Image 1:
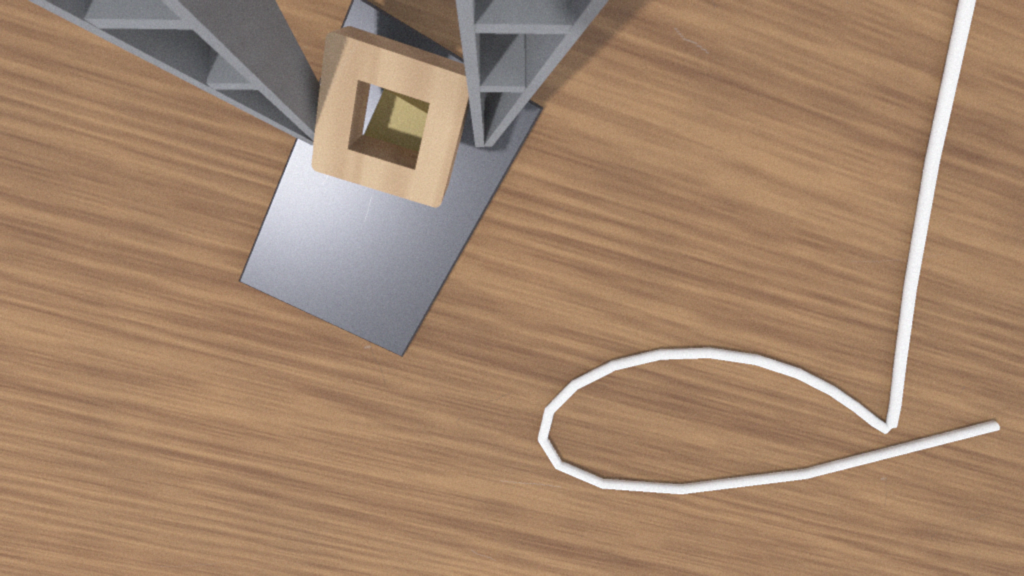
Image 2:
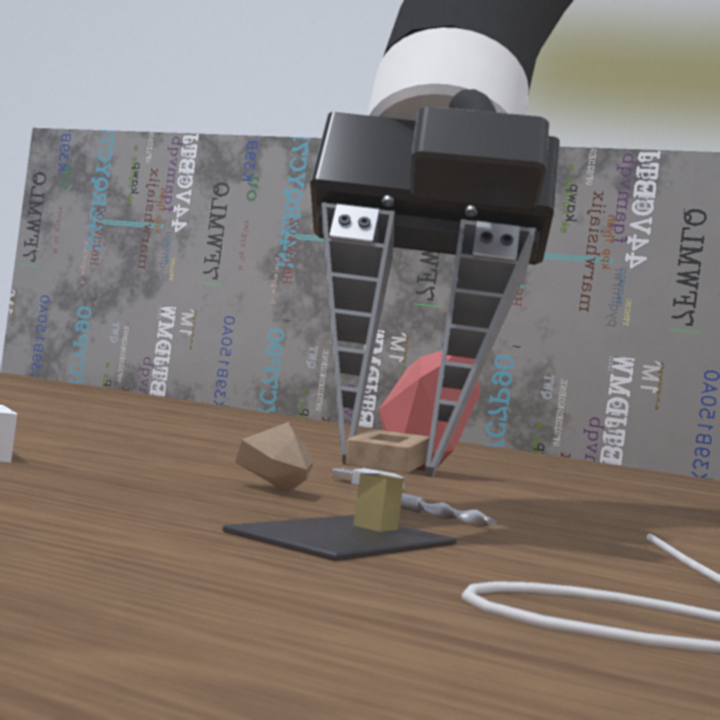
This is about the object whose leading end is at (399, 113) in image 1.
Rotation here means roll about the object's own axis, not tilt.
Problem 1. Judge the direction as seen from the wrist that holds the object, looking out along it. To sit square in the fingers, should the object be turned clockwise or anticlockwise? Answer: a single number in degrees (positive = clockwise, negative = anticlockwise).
-16
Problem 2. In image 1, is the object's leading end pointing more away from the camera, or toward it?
Away
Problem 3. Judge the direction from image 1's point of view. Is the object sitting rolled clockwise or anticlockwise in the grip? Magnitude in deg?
16 degrees clockwise
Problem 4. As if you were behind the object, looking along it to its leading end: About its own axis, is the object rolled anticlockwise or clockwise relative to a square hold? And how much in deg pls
16 degrees clockwise
